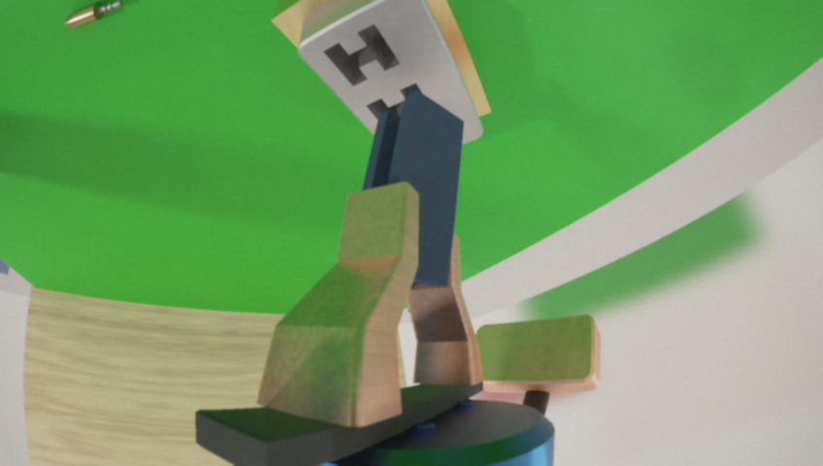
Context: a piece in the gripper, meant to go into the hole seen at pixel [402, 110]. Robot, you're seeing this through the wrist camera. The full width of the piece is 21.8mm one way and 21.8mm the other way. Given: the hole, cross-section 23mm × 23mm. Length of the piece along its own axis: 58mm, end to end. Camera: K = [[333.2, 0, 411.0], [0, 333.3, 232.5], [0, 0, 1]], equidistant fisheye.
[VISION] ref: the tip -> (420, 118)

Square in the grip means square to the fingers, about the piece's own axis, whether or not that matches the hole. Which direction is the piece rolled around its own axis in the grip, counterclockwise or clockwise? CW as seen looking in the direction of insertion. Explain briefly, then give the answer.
Across its tip, its midline runs from (396, 103) to (442, 132)
Square in the fingers, that would run from (407, 99) to (431, 135)
So it's rolled about 27° counterclockwise
So: counterclockwise
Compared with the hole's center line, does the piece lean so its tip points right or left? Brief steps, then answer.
Tip at (420, 118)
20 mm back along its center line: (412, 166)
If it were straight, that would be at (430, 162)
The difference has a component of 18.6 px left
At about 3.08 px/mm, that's 18.6 / 3.08 = 6.0 mm
Its tail end leans asin(6.0 / 20) = 17° that way, so its tip points right
So: right
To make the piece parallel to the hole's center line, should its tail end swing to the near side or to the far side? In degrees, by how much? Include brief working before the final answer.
If it were straight, the piece would be seen about 47° from end-on
It's seen about 53° from end-on
Its tail end leans 53 - 47 = 6° to the far side, so its tip points to the near side
So: near side, 6°
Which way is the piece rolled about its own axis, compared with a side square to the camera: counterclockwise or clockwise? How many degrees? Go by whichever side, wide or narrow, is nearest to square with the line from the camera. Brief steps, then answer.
Across its tip, its midline runs from (396, 103) to (442, 132)
Square to the camera, that would run from (390, 113) to (450, 123)
So it's rolled about 35° clockwise
So: clockwise, 35°
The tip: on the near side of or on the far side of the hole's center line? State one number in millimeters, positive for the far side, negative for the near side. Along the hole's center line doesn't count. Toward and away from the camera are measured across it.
-15.0
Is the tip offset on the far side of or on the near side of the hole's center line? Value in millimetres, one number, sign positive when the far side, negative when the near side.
-15.0
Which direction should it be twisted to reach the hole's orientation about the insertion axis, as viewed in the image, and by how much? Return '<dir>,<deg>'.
clockwise,27
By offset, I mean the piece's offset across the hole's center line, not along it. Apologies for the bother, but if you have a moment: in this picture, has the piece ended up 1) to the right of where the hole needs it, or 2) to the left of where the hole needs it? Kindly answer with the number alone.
1
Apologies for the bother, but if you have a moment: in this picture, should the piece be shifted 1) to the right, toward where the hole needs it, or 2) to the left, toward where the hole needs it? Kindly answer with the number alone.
2
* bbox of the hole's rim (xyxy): [368, 84, 434, 134]
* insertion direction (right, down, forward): [-0.15, -0.90, 0.41]
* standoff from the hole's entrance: 20.9 mm
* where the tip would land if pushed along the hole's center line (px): (411, 82)
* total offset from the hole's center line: 16.3 mm
